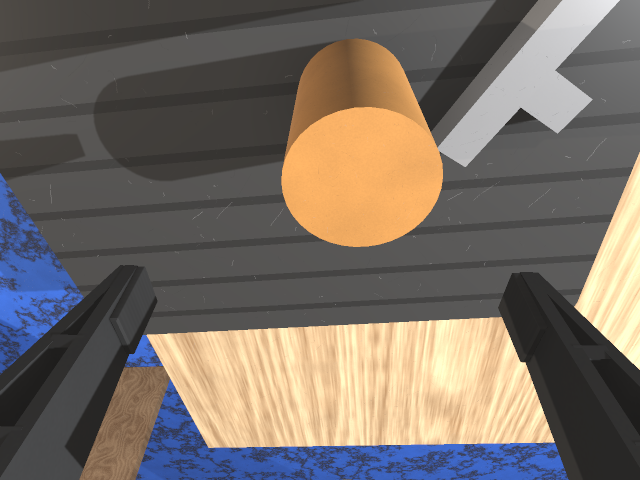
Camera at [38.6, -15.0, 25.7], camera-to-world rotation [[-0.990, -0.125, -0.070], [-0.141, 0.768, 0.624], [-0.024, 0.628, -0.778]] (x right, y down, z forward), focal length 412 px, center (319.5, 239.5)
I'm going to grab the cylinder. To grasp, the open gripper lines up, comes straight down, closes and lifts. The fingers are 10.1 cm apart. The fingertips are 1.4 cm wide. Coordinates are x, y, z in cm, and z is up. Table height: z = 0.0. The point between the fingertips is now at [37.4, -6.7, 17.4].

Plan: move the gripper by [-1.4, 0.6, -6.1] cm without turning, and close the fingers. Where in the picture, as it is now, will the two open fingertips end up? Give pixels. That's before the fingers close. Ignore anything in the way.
[238, 194] and [483, 198]

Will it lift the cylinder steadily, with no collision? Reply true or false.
false

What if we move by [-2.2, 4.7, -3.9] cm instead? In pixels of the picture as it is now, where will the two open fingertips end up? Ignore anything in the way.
[245, 301] and [477, 305]

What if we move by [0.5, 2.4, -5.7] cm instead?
[191, 226] and [426, 229]

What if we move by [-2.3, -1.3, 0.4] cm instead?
[229, 272] and [613, 279]
